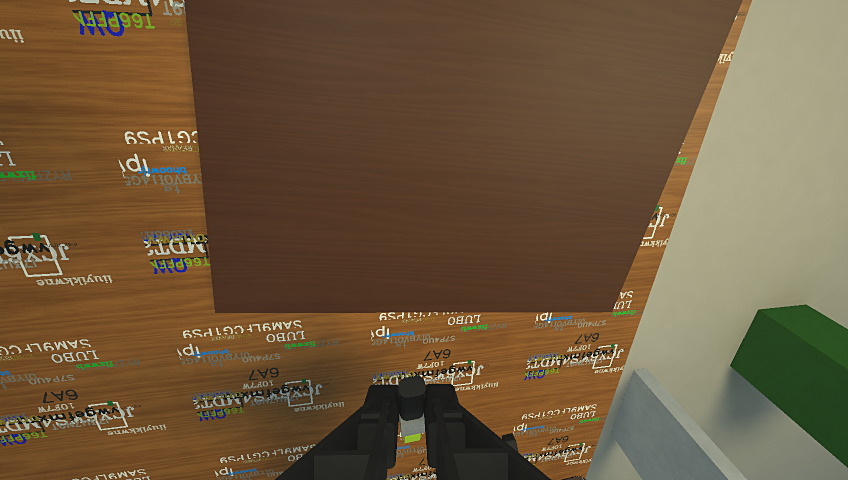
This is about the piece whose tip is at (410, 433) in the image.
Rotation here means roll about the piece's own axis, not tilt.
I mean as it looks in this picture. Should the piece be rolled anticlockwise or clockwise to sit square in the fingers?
clockwise

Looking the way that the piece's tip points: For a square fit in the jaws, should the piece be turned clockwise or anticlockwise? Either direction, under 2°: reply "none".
clockwise

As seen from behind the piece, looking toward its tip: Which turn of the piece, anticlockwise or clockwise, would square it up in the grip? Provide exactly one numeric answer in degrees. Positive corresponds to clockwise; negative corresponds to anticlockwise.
10
